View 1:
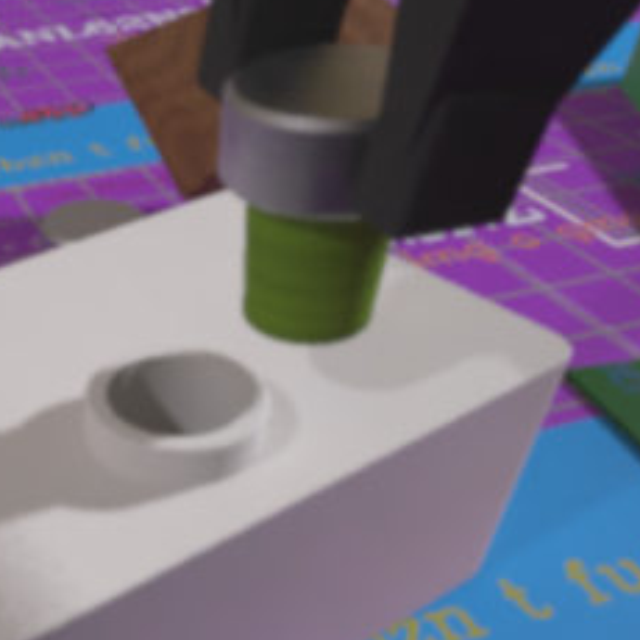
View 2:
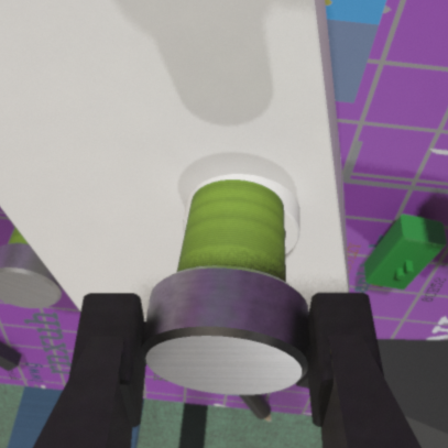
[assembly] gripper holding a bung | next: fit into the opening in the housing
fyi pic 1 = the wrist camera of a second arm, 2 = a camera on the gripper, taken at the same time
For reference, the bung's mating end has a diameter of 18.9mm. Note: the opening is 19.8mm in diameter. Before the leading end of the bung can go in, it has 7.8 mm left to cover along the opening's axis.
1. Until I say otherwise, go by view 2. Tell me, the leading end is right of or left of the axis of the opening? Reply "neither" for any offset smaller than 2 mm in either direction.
neither
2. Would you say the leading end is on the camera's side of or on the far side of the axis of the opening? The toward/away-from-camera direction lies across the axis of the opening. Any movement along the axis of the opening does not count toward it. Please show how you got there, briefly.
View 2: leading end at (237, 207), opening at (240, 233)
View 1: leading end at (306, 311), opening at (176, 393)
Let g be the gap along the axis, d the offset away from view 2's camera, and s the offset to the right in view 2
s ≈ -1.1 mm
In view 2 it looks -4.9 mm out along the axis: 0.82 g + 0.57 d = -4.9
In view 1 it looks 16.9 mm across the axis (right is positive): -0.87 d + 0.49 s = 16.9
Solving: g = 8.0 mm, d = -20.0 mm
Final answer: Camera's side
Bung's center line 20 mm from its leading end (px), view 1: (326, 169)
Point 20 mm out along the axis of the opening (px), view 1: (187, 261)
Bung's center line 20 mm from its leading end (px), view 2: (228, 305)
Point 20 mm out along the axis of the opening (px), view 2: (234, 317)
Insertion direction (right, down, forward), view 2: [0.08, -0.76, 0.65]
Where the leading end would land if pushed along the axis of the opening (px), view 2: (239, 175)
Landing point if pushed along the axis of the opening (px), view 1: (296, 358)
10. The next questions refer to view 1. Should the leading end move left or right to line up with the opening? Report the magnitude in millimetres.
Left, 16.0 mm
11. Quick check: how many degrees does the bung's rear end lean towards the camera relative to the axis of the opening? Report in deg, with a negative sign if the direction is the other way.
1
